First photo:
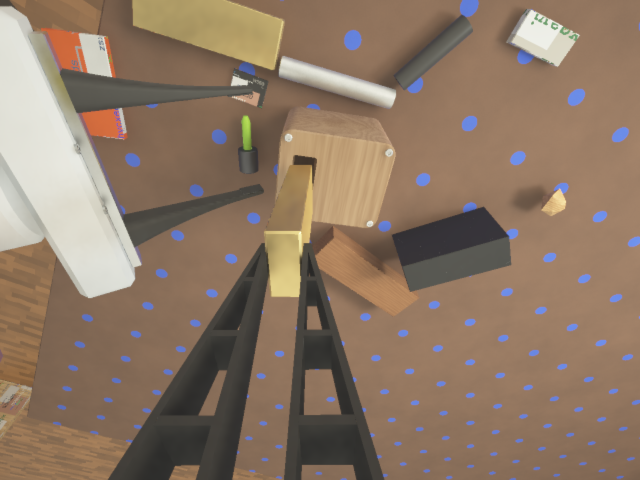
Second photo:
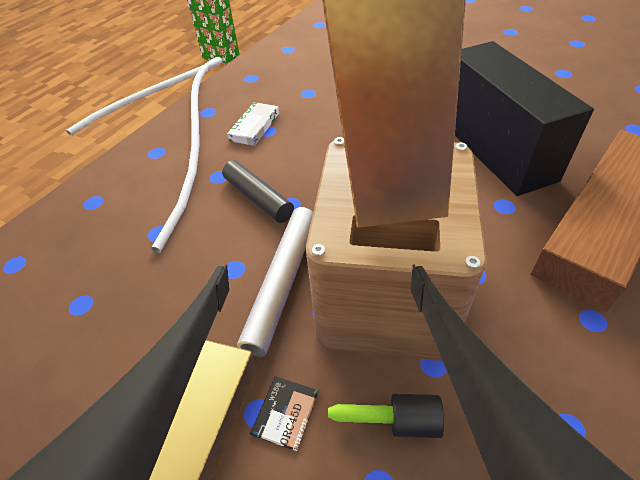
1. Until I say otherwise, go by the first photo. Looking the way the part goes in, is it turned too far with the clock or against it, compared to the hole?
Against it
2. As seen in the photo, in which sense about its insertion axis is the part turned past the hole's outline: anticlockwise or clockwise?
anticlockwise
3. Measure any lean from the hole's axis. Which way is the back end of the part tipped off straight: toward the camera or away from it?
The back end is tipped toward the camera.
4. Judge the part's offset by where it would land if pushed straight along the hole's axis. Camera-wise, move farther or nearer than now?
Nearer
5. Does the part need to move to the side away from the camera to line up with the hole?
No
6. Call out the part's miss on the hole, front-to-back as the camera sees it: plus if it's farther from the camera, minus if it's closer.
+0.8 mm
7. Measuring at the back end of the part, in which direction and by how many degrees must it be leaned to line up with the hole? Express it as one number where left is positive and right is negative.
-2.0°
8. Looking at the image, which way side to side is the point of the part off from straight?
Right
